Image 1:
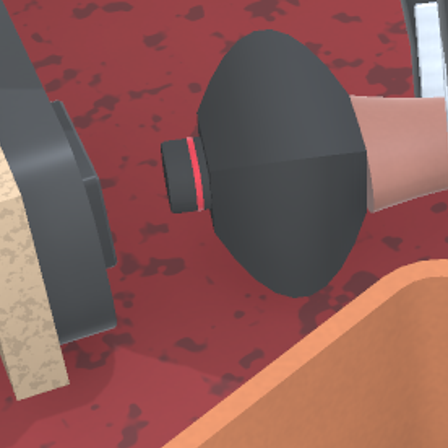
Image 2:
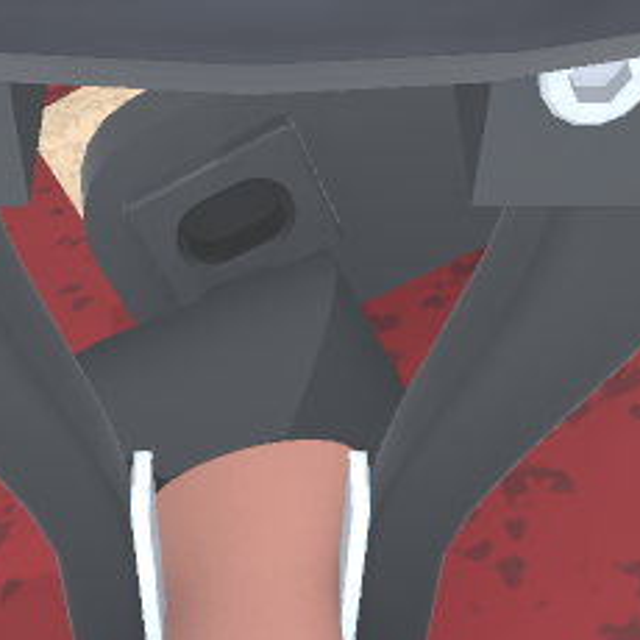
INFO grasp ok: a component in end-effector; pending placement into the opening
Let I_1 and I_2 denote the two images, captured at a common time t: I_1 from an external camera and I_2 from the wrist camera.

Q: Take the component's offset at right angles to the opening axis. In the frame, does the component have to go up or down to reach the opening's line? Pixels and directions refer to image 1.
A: It has to go up in the frame.
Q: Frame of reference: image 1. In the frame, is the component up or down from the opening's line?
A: It's down from the line in the frame.
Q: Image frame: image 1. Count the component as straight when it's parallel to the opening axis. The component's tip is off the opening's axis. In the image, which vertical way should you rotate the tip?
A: Down
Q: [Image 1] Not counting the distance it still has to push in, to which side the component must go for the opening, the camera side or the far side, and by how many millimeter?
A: To the camera side, 1 mm.
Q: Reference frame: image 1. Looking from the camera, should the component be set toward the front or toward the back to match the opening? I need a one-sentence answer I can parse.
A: It should be set toward the front.
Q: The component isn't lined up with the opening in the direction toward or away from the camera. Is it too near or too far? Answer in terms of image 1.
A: Too far
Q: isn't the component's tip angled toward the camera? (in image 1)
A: no
